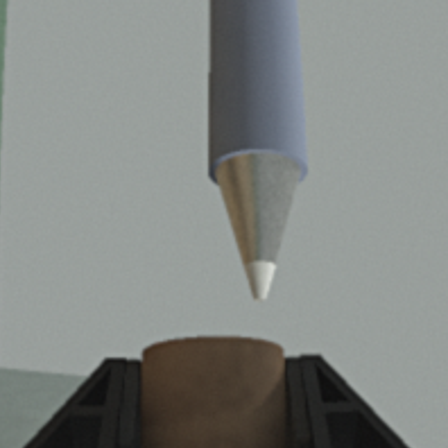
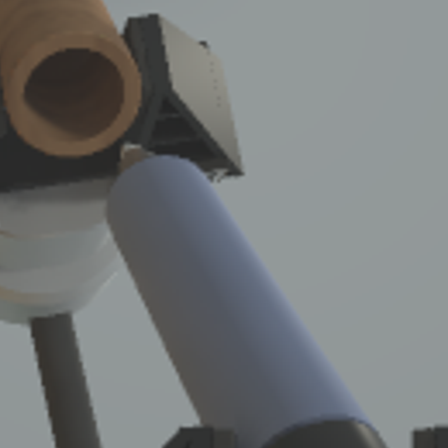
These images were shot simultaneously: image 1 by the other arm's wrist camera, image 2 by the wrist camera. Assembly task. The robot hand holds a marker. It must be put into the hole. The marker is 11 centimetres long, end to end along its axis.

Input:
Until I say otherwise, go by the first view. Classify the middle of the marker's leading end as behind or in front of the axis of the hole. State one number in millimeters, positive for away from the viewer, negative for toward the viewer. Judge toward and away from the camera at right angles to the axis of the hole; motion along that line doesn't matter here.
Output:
-8
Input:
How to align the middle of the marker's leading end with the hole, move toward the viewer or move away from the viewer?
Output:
away
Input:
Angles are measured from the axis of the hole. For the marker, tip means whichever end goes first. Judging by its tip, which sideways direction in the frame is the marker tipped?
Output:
Left
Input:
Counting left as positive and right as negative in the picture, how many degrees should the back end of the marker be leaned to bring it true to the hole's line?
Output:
2°
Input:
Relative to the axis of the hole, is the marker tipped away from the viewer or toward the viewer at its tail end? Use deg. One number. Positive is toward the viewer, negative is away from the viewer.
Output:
-2
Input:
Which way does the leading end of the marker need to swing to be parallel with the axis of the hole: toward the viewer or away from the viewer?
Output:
away
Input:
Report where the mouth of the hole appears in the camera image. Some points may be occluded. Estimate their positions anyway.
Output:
[212, 351]
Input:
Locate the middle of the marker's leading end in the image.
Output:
[259, 300]
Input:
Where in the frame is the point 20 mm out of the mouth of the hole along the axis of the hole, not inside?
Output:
[211, 245]
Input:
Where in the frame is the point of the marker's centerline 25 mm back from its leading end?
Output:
[257, 169]
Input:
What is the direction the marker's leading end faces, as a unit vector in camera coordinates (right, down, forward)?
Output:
[-0.05, 0.86, -0.52]
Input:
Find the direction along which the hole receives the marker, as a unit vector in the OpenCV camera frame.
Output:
[-0.02, 0.88, -0.48]
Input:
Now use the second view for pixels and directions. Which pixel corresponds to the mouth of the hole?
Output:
[74, 95]
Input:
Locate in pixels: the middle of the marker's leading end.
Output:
[127, 148]
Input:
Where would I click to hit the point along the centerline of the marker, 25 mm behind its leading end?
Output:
[160, 207]
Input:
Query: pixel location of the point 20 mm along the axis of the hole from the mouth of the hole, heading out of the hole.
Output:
[92, 143]
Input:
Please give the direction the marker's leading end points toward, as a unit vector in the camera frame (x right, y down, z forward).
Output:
[-0.28, -0.30, 0.91]
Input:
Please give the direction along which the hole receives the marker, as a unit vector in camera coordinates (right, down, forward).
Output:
[-0.26, -0.34, 0.91]
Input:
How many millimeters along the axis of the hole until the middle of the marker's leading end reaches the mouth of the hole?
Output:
7 mm
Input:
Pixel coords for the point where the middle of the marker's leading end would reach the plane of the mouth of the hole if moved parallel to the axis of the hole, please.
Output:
[120, 131]
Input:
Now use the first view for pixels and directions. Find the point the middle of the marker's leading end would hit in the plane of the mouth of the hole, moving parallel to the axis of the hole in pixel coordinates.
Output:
[260, 339]
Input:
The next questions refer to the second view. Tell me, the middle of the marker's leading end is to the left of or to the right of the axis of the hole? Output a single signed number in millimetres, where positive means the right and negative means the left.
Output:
5
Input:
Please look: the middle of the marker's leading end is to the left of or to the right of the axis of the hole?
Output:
right
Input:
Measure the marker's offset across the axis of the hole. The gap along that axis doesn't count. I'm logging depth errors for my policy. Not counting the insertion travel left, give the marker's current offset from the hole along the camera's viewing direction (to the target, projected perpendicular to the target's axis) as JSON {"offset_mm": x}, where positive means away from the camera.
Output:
{"offset_mm": 10}
